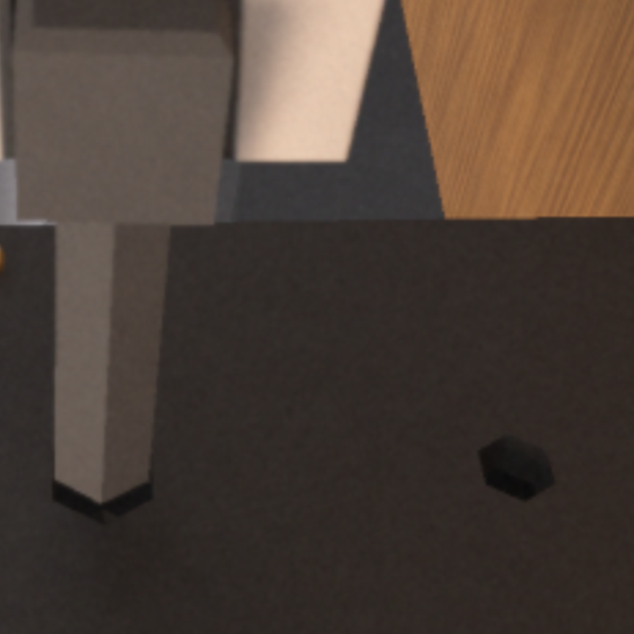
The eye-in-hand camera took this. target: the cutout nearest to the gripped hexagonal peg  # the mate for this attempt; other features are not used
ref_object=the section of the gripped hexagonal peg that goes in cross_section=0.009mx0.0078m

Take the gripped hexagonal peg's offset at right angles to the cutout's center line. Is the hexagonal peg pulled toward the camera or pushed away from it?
pulled
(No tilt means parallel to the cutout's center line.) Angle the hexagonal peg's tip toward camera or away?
toward
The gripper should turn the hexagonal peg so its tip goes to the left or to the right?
So the tip goes to the right.
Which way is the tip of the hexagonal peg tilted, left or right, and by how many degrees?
Left, 2 degrees
